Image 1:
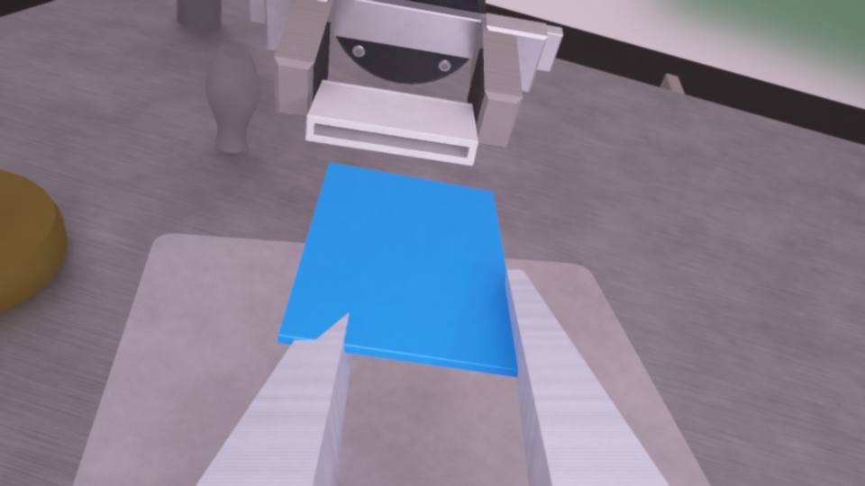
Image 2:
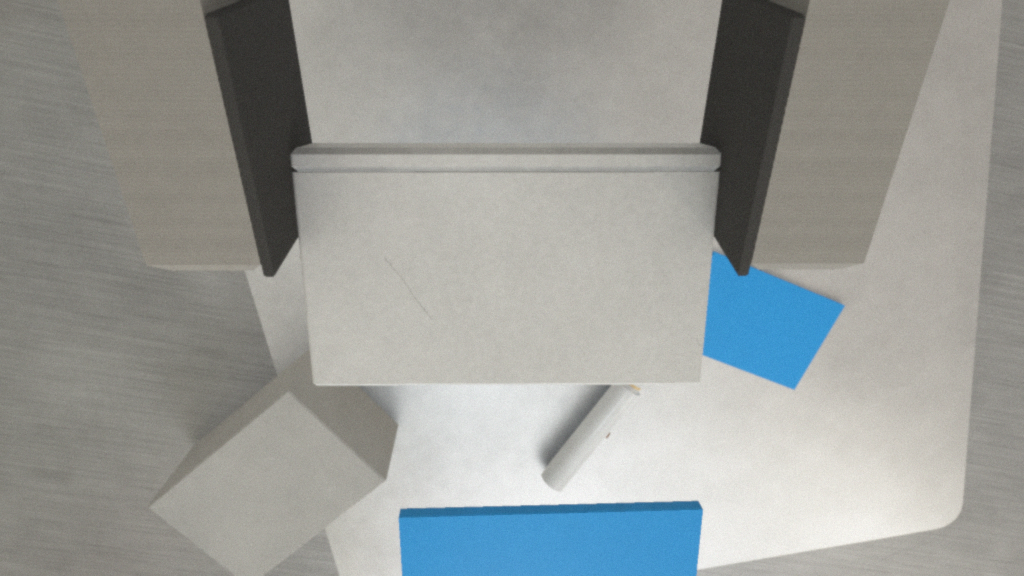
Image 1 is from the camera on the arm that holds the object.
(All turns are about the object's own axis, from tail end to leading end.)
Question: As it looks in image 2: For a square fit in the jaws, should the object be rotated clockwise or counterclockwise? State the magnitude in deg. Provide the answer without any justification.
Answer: Clockwise, 12 degrees

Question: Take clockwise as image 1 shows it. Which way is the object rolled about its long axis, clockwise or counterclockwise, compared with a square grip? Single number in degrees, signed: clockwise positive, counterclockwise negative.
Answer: 12

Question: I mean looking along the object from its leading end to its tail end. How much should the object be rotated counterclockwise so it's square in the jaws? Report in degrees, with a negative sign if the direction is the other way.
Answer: -12

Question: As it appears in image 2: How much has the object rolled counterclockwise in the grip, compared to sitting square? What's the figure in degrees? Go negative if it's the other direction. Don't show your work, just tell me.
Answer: 12
